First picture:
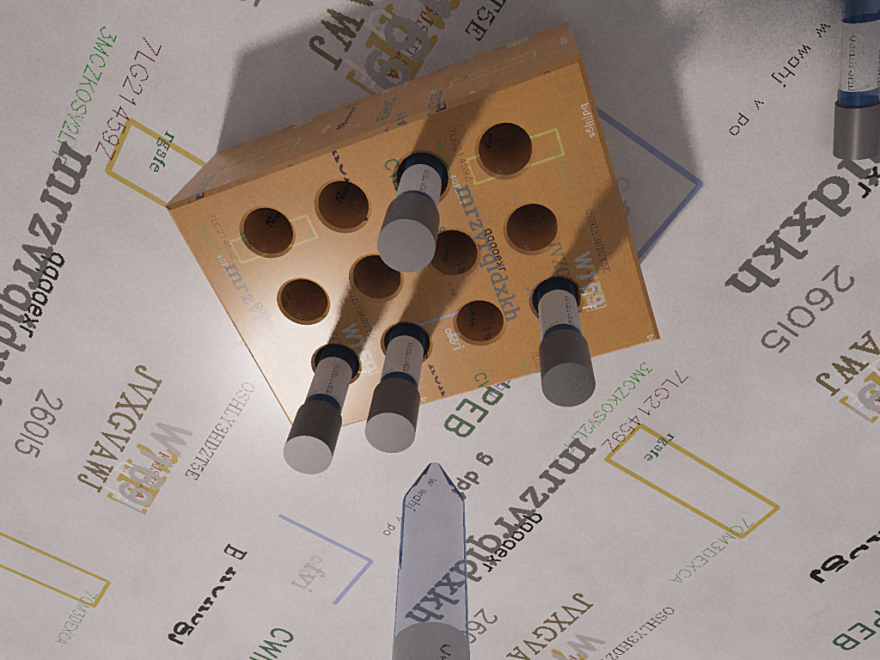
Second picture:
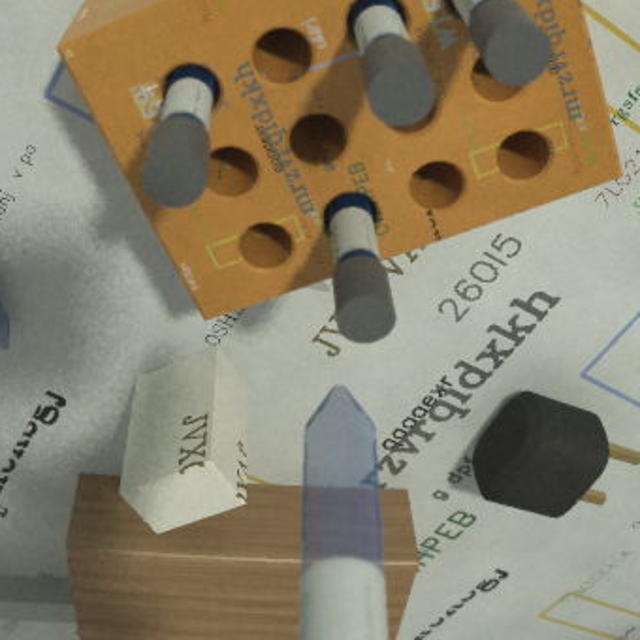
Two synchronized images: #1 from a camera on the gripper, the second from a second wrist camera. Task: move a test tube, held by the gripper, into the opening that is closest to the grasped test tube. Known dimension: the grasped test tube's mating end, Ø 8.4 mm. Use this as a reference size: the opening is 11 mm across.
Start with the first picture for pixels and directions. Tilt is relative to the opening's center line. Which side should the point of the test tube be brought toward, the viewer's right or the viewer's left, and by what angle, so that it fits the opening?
The viewer's right, 3°

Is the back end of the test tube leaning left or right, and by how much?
Right, 3°

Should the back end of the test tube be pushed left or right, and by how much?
Left, 3°

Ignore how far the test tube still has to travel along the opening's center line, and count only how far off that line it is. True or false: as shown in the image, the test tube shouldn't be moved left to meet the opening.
False

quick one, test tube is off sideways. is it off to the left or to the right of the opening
to the right
